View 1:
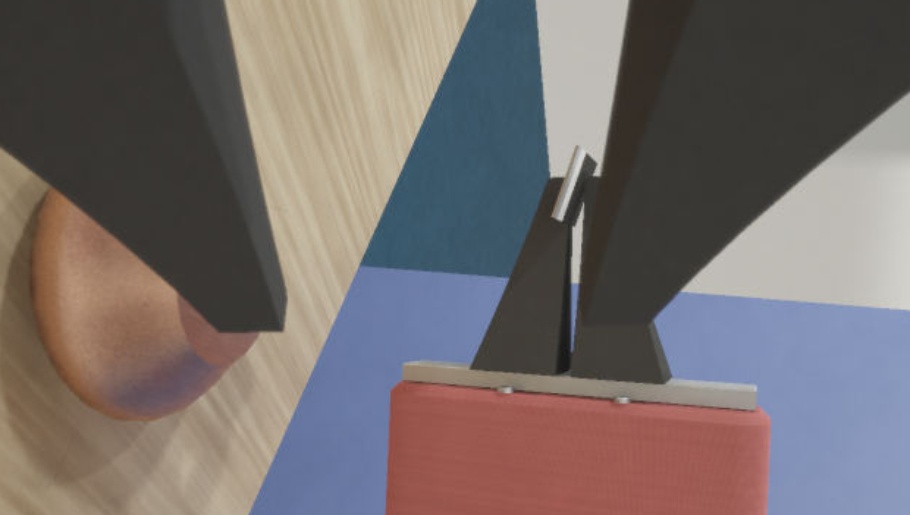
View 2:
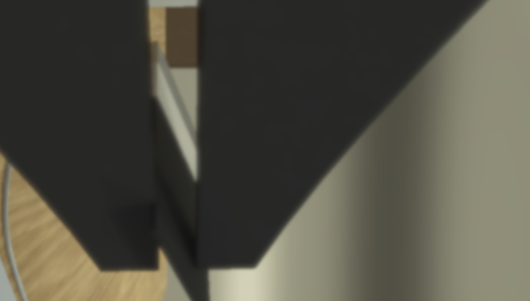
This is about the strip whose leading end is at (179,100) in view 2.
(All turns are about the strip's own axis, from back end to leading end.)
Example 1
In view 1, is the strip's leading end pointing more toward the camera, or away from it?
toward

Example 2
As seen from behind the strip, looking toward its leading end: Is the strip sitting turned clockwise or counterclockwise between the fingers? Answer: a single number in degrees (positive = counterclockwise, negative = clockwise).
17.1

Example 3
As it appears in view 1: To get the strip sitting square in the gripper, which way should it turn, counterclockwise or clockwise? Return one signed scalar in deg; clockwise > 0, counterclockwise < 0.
-17.1
